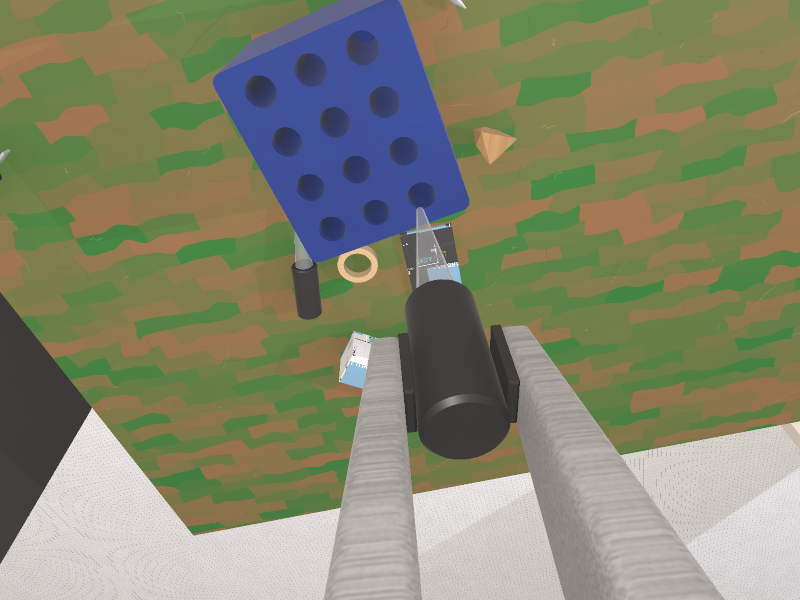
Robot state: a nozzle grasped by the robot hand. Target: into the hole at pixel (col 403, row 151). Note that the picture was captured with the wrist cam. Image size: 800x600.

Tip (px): (420, 210)
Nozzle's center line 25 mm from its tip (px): (428, 249)
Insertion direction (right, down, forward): [-0.04, -0.55, 0.83]
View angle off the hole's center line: 20°
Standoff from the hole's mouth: 79 mm
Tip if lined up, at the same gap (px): (413, 235)
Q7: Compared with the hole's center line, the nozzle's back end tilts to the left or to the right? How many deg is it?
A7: 2° right
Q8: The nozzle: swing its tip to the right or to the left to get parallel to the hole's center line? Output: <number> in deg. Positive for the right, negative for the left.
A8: +2
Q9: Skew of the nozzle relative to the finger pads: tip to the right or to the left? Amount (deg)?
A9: 0°
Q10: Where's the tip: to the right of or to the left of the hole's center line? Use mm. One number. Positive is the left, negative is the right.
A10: -3
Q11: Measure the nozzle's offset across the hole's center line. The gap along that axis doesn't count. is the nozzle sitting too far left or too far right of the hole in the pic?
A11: too far right
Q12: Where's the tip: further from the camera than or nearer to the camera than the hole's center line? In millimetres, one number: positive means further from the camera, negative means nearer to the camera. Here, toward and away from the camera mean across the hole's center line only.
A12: -9
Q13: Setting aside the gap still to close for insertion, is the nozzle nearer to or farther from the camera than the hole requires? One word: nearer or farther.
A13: nearer
